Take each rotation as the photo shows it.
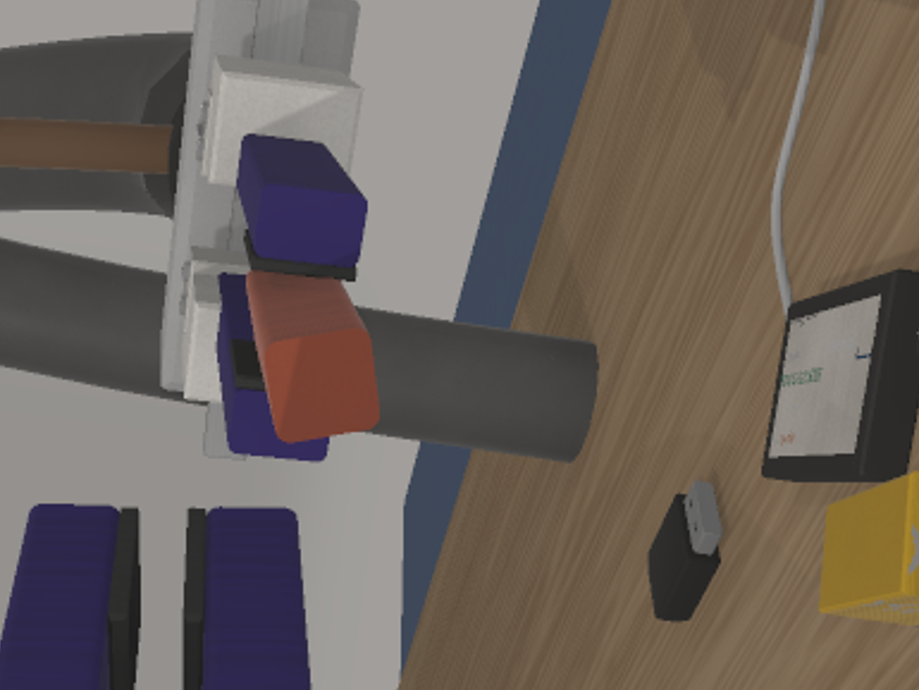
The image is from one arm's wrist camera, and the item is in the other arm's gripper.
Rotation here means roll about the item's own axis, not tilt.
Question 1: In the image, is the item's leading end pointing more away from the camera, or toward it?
Toward
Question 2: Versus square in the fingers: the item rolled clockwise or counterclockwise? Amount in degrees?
16° counterclockwise
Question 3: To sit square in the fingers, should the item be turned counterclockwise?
No
